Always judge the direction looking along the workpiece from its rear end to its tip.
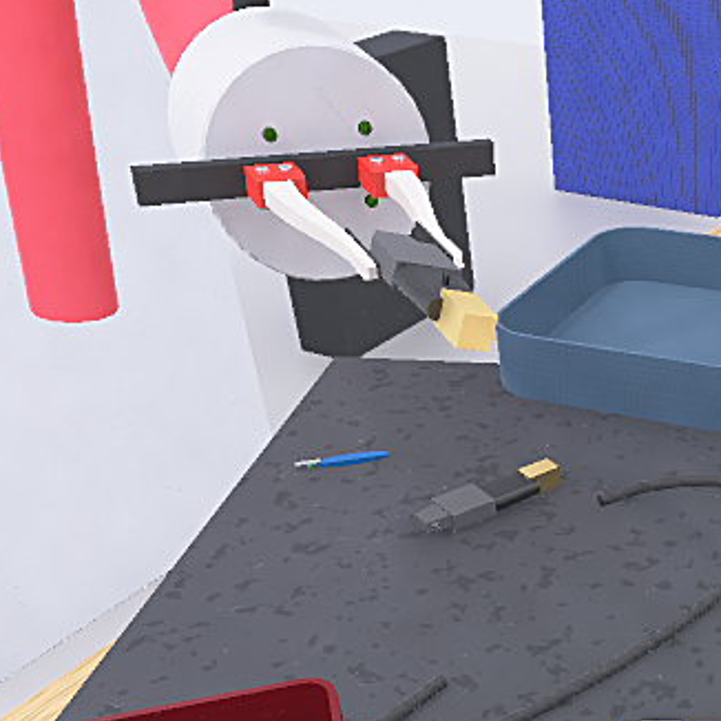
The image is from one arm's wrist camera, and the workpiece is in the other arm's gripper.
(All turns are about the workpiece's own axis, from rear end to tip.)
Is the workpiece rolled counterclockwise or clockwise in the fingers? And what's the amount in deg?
Counterclockwise, 15°
